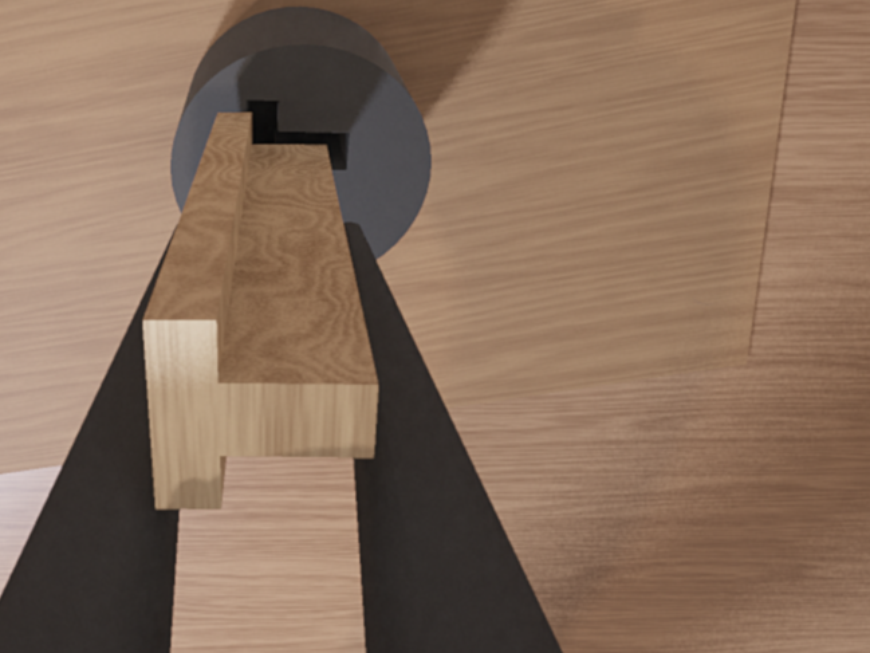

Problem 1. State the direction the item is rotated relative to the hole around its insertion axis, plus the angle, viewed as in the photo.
counterclockwise, 2°
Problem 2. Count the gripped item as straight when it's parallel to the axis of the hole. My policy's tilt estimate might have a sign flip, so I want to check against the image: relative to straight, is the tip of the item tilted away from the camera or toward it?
The tip is tilted away from the camera.
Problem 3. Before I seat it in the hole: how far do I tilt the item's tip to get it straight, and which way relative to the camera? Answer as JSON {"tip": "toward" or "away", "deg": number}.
{"tip": "toward", "deg": 7}
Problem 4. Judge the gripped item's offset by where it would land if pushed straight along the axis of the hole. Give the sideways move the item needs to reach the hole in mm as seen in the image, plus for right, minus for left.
+6.3 mm
